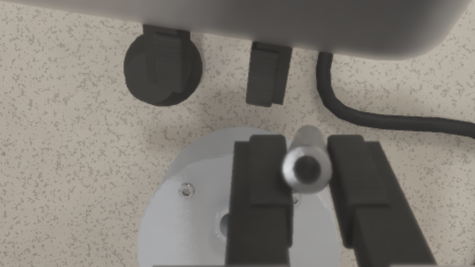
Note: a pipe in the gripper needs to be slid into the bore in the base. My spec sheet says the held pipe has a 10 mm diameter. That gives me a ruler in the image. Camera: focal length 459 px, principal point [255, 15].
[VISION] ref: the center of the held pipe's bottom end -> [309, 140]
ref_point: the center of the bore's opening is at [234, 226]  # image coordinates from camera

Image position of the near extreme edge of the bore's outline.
[234, 212]
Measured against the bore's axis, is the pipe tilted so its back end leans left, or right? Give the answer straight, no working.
left
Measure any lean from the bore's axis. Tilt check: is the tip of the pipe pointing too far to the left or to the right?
right
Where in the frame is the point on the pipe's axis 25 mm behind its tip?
[308, 148]
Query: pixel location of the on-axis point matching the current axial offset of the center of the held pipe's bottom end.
[231, 238]
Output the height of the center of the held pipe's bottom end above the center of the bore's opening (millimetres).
7.7 mm
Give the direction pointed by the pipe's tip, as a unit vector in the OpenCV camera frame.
[0.12, 0.17, 0.98]
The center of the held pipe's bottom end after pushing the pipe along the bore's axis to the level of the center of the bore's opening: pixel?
[307, 132]
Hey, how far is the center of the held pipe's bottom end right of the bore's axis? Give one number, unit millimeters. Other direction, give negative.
24.8
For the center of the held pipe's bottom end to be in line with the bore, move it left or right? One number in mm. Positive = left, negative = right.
24.8
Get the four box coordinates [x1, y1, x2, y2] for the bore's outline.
[219, 212, 248, 240]
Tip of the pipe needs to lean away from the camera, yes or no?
No
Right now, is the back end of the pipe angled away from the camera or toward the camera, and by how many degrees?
Toward the camera, 15 degrees
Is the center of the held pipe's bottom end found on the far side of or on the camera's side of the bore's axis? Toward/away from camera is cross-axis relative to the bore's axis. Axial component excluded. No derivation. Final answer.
camera's side
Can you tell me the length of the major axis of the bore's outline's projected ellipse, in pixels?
29 px
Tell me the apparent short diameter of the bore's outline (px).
28 px
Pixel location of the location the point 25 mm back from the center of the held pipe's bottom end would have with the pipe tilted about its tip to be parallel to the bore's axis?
[314, 171]
